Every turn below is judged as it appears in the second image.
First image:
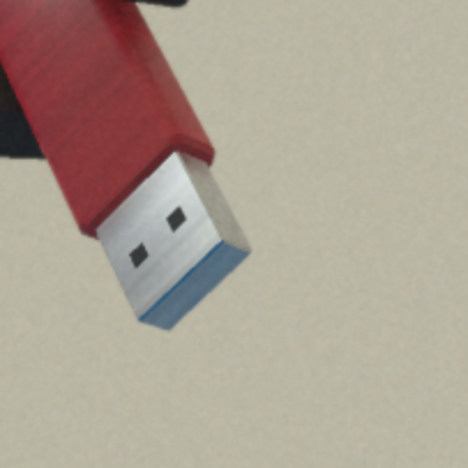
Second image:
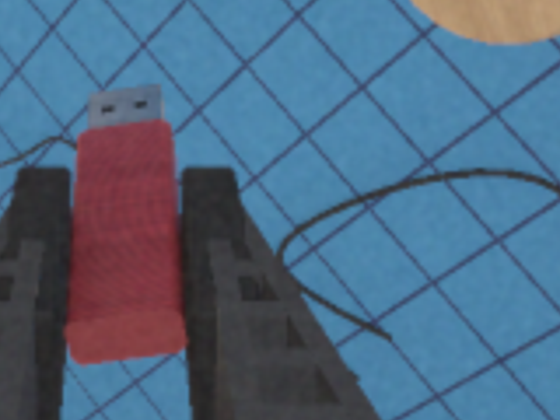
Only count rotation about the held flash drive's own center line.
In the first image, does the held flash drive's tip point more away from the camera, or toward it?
toward
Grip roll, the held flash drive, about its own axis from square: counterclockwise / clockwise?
counterclockwise
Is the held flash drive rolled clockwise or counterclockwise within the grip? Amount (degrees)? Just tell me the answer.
counterclockwise, 10°
